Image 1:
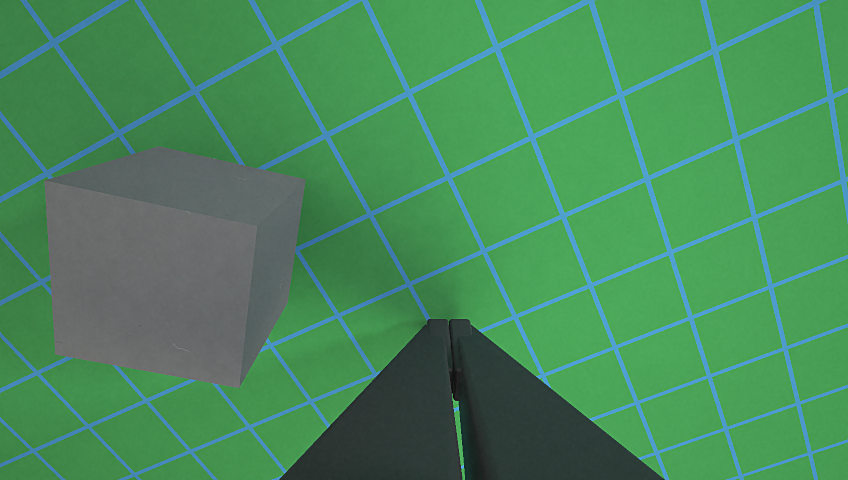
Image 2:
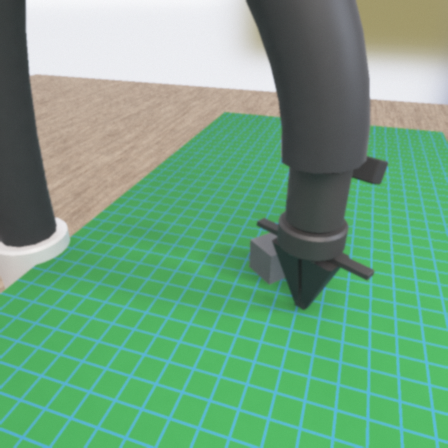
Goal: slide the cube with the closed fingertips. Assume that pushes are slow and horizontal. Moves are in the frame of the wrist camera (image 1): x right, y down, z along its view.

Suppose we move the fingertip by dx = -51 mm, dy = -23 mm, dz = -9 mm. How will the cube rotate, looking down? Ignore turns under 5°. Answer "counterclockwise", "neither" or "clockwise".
neither
